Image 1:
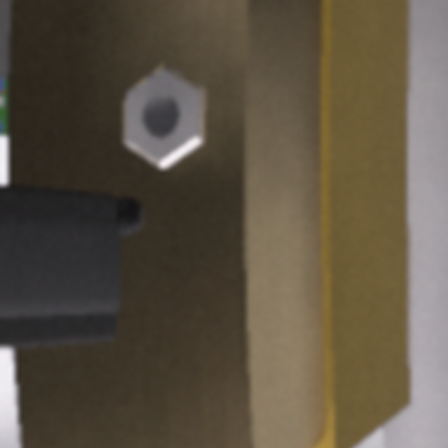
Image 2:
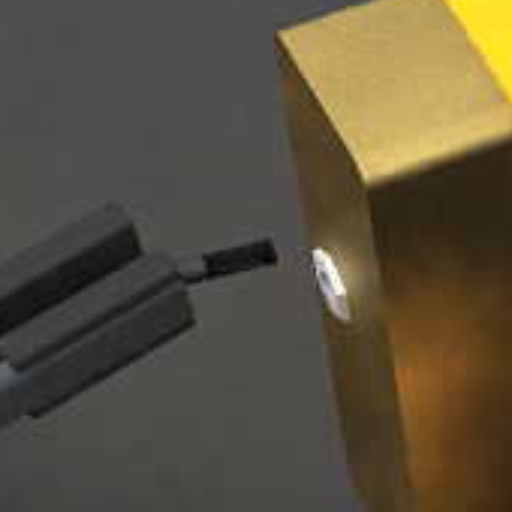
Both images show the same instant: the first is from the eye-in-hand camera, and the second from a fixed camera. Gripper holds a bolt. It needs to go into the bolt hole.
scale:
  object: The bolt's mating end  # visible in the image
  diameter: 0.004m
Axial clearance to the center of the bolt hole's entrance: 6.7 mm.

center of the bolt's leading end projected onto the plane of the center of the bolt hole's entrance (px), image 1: (160, 212)
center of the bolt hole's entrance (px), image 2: (327, 286)
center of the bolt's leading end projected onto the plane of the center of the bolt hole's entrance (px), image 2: (318, 235)
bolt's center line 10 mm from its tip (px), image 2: (204, 267)
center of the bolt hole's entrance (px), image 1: (160, 115)
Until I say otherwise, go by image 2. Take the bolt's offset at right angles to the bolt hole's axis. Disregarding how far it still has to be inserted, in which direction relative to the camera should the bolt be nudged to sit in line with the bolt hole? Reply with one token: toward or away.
away
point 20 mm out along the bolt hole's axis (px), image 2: (194, 334)
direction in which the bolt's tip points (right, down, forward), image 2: [0.88, -0.25, 0.40]
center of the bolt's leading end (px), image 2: (273, 251)
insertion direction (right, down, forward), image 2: [0.87, -0.35, 0.36]
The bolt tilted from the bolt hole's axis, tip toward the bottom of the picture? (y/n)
yes
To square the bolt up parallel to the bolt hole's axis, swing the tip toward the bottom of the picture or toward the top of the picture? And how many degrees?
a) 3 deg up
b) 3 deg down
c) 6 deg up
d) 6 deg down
c
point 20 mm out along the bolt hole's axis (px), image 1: (54, 102)
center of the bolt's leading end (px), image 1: (128, 214)
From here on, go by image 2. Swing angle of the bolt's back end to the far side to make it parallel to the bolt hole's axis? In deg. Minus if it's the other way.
+2
